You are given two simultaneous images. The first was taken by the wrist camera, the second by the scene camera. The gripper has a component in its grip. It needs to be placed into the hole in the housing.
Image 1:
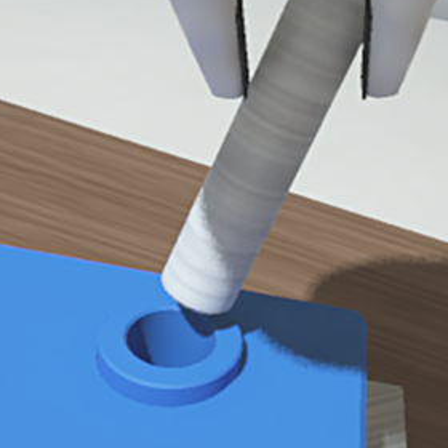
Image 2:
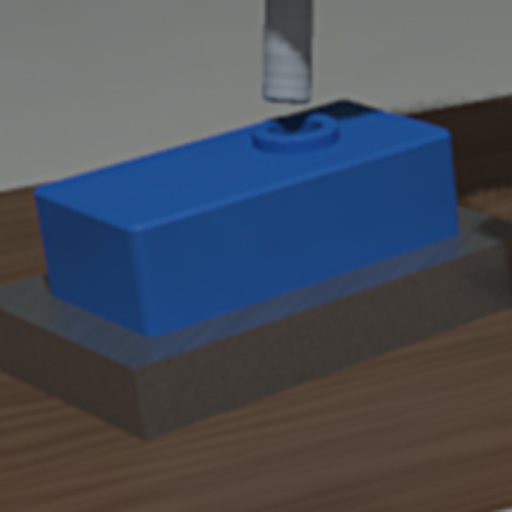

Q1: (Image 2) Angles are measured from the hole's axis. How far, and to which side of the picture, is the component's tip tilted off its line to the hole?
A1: 8° to the left

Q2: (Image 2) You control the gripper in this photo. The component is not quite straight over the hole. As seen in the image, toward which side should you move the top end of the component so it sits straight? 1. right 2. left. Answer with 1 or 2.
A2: 2

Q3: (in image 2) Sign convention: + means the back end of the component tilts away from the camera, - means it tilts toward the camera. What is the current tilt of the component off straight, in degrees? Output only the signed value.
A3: +15

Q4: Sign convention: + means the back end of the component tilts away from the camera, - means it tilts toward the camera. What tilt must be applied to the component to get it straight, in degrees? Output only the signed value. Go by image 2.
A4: -15

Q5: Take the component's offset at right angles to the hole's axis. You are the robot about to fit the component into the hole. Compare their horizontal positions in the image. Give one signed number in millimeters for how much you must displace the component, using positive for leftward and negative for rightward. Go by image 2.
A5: -1.2 mm

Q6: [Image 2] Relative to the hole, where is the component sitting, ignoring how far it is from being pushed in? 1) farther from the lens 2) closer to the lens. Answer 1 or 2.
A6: 1

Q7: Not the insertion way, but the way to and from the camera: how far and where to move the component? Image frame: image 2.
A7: 5.4 mm closer to the camera
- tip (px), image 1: (195,293)
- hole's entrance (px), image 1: (172,335)
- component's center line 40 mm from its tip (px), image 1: (304,65)
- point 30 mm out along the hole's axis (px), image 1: (192,159)
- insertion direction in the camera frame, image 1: [-0.17, 0.90, 0.39]
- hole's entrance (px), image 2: (294,126)
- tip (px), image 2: (286,102)
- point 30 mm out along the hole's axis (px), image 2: (279,5)
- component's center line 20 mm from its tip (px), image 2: (288,20)
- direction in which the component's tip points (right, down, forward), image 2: [-0.07, 0.97, 0.23]
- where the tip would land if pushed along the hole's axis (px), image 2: (289,120)
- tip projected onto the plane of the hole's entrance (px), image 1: (192,316)

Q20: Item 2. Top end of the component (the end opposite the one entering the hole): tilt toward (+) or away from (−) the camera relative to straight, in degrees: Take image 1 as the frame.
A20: -5°

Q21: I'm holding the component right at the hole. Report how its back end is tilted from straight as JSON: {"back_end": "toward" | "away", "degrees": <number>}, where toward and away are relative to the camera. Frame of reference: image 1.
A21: {"back_end": "away", "degrees": 5}

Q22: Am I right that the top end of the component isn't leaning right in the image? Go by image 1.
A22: No

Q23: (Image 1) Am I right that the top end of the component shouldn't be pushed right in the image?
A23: Yes
